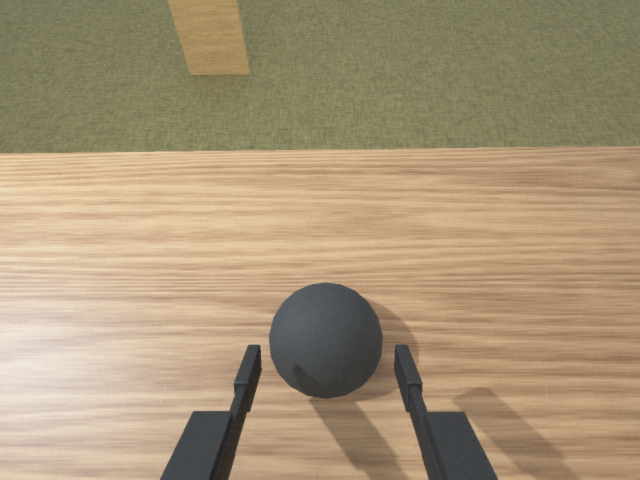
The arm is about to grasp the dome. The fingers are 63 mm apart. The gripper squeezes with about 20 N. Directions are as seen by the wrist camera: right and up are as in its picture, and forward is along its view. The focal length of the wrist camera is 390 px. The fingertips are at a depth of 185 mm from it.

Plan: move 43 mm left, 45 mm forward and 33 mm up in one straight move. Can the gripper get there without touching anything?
No

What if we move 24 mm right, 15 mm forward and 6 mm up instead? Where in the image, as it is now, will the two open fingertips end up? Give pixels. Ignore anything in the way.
(311, 336) and (435, 336)

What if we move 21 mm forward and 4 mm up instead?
(267, 338) and (386, 338)
